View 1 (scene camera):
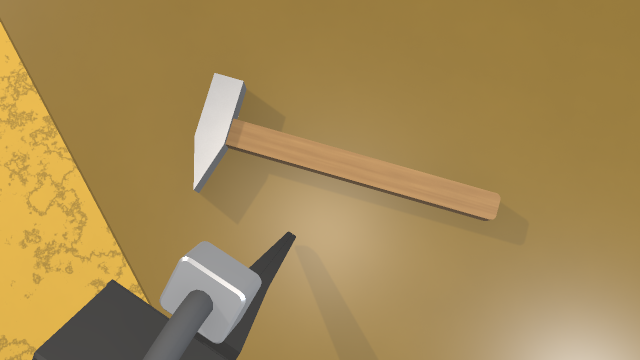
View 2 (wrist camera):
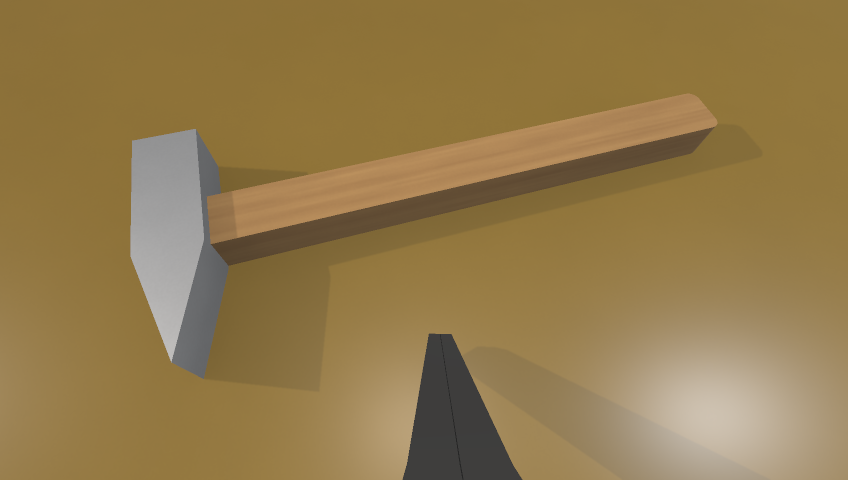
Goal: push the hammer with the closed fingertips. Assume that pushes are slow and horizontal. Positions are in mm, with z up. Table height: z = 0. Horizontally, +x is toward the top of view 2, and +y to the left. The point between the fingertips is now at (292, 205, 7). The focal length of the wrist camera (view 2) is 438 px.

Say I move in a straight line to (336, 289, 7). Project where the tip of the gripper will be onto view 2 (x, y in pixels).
(203, 221)

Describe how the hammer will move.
It slides along with almost no turn.

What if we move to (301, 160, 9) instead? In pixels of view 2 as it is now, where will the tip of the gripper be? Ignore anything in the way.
(578, 314)

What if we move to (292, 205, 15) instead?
(441, 335)

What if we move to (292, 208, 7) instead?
(431, 343)

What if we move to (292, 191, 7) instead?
(483, 343)
